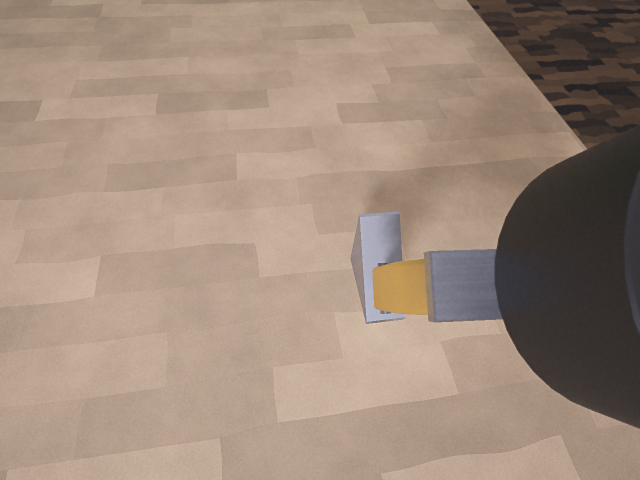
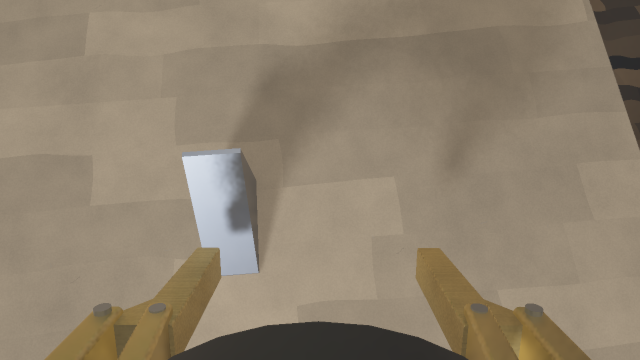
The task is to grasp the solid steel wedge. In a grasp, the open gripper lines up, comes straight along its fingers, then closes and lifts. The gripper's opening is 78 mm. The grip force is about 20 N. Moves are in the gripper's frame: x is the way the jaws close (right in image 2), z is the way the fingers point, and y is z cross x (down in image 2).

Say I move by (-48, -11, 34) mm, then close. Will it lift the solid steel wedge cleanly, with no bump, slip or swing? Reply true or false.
true

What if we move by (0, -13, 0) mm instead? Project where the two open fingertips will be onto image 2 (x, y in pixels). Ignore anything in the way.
(218, 232) and (418, 232)
